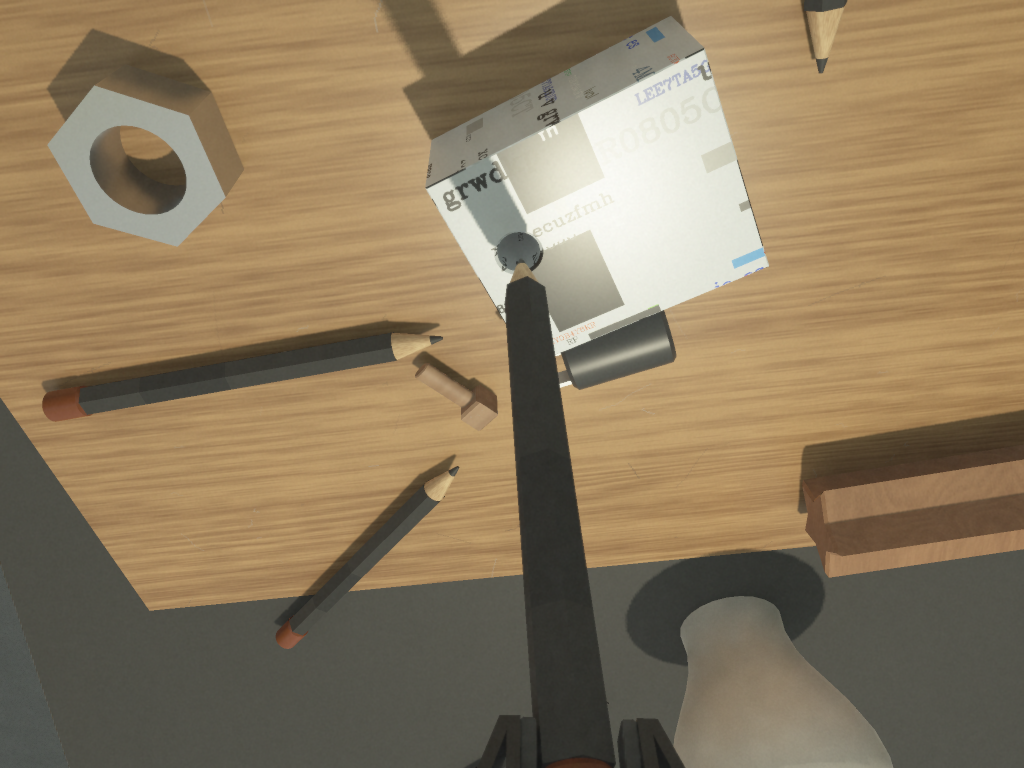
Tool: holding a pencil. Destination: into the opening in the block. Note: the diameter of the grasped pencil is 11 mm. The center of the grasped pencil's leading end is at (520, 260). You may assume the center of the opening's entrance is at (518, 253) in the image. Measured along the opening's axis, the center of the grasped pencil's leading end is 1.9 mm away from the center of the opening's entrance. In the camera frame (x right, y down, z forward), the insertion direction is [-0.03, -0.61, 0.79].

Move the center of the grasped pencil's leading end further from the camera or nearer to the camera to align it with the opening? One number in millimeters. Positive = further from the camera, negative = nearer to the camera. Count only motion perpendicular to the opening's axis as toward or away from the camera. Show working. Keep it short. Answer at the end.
Leading end at (520, 260), opening at (518, 253)
Gap along the axis ≈ 1.9 mm
Pushed straight in, it lands at (520, 256)
Its miss has a component of 3.5 px further from the camera
Scale that way ≈ 3.36 px/mm
Offset = 3.5 / 3.36 = 1.0 mm
Answer: -1.0
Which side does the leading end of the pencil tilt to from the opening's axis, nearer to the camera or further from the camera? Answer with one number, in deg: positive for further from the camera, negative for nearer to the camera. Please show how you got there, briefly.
If it were straight, the pencil would be seen about 28° from end-on
It's seen about 31° from end-on
Its tail end leans 31 - 28 = 3° further from the camera, so its leading end points nearer to the camera
Answer: -3
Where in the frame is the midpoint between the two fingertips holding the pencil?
(577, 727)
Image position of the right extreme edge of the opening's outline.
(540, 250)
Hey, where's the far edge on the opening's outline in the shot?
(520, 272)
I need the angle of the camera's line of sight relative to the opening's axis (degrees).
28°
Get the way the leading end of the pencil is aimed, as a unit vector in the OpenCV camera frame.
[-0.04, -0.65, 0.76]
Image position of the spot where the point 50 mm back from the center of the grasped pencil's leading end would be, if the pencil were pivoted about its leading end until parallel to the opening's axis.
(533, 373)
